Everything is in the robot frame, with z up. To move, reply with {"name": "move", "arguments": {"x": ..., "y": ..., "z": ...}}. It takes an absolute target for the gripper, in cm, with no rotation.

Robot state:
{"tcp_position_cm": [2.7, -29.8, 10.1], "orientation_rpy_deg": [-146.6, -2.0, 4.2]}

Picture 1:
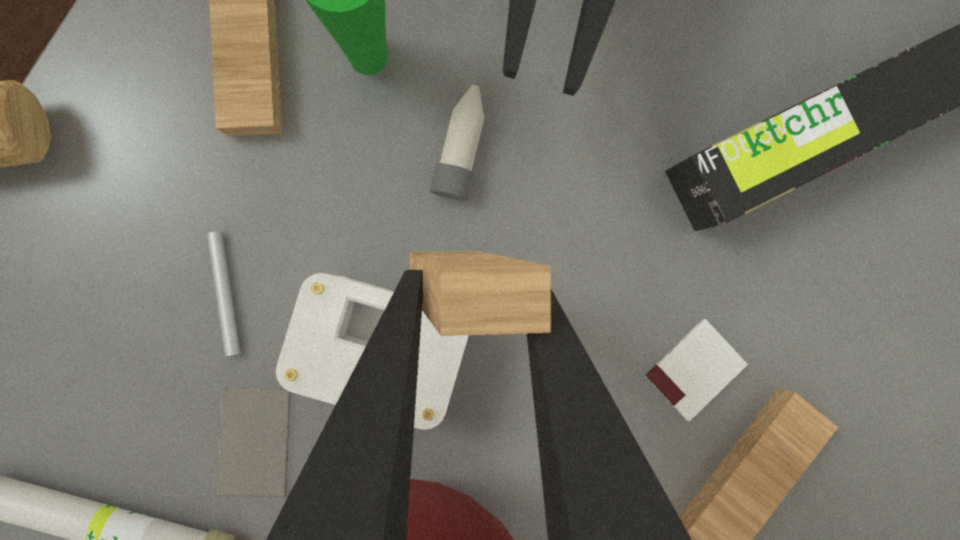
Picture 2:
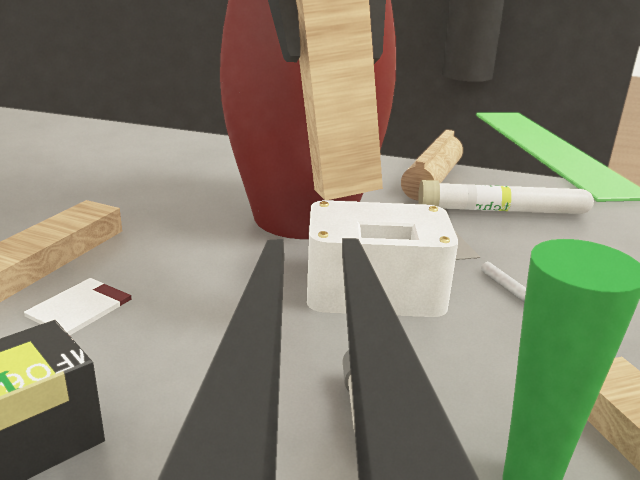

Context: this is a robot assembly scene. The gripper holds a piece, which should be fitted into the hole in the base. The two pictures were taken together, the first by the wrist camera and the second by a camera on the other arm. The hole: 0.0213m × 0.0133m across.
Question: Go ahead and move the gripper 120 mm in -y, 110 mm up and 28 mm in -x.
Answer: {"name": "move", "arguments": {"x": -0.1, "y": -41.8, "z": 21.1}}
